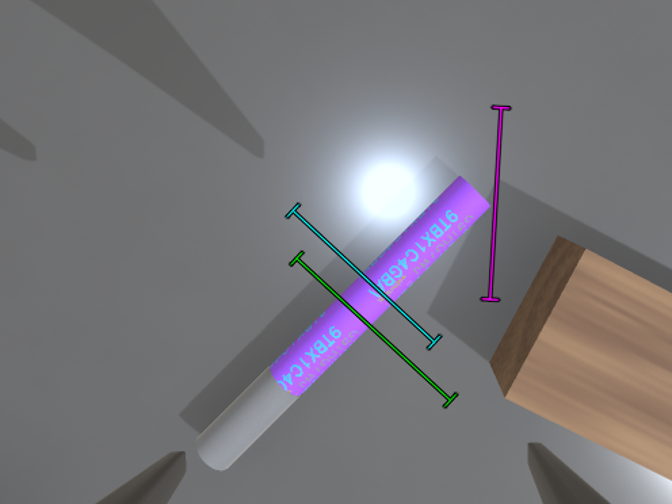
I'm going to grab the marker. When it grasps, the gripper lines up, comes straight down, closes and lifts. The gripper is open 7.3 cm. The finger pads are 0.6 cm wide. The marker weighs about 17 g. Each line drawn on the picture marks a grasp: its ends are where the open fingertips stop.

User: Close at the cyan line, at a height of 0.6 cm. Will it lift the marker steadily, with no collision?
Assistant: Yes
